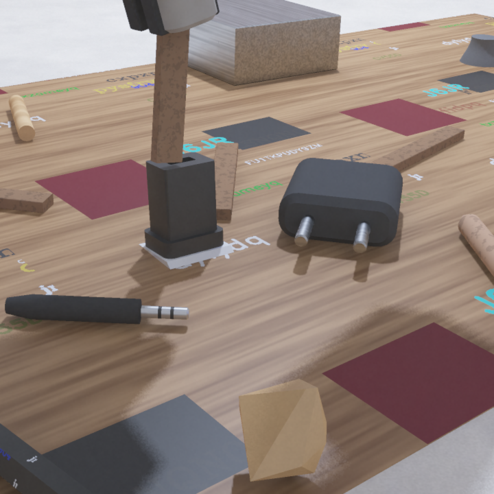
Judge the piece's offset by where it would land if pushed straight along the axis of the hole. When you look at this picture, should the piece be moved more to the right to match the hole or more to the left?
right

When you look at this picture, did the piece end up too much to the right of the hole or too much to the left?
left

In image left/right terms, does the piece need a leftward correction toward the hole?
No

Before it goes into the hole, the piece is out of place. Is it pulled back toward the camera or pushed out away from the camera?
Pulled back

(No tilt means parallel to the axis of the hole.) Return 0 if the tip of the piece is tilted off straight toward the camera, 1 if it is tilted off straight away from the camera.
0

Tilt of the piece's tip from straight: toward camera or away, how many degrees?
Toward, 5°

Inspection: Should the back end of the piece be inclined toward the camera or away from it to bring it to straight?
The back end should be inclined 5° toward the camera.

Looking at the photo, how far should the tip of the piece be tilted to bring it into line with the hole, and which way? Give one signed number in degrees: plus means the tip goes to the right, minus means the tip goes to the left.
6°

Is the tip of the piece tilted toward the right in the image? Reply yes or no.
no

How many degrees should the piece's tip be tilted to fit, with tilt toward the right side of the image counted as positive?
6°
